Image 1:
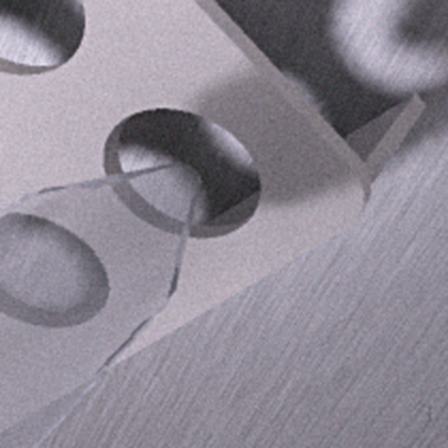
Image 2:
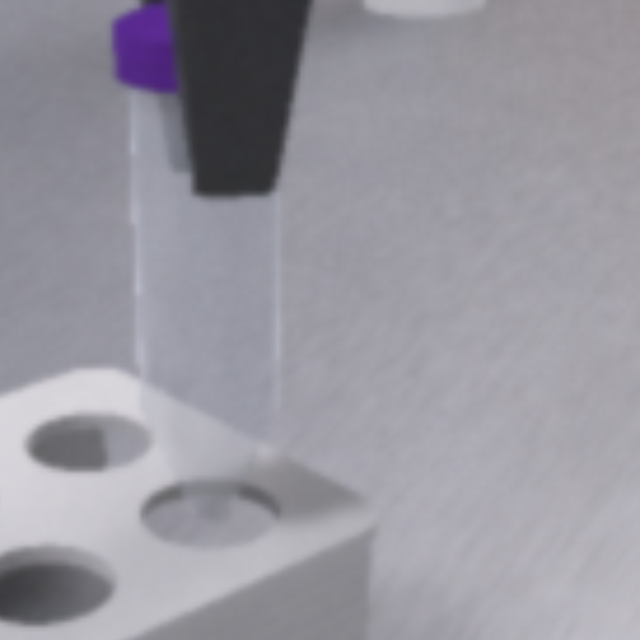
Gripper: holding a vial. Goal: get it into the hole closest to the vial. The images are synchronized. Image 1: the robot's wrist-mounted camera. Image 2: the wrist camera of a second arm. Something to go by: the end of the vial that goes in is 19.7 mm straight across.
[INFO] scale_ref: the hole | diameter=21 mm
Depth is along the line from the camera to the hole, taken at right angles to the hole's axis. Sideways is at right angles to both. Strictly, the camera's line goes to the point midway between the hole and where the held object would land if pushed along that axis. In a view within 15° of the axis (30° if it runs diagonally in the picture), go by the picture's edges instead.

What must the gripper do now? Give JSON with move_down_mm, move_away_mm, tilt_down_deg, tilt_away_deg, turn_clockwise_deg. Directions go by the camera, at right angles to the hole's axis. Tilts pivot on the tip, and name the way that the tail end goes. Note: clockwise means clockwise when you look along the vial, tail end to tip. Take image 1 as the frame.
{"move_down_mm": -0.2, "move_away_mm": -0.1, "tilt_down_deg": 0, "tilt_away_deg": 0, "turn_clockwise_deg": 0}
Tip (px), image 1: (182, 177)
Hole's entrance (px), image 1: (182, 176)
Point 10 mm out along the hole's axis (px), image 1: (134, 218)
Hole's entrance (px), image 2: (210, 512)
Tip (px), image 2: (210, 512)
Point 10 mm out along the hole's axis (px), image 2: (209, 453)
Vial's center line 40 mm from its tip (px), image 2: (207, 258)
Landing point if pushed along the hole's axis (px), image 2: (210, 513)
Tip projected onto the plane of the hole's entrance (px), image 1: (183, 177)
